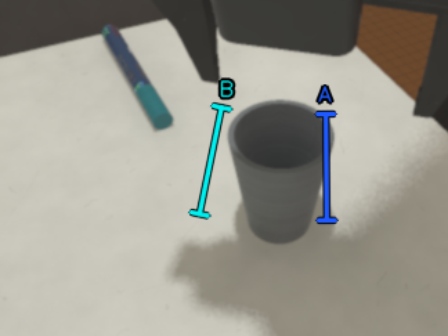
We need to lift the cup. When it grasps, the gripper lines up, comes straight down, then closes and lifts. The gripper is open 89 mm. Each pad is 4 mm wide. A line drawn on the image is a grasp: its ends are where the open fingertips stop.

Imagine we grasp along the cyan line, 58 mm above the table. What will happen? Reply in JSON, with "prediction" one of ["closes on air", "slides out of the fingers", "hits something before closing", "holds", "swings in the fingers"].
{"prediction": "closes on air"}
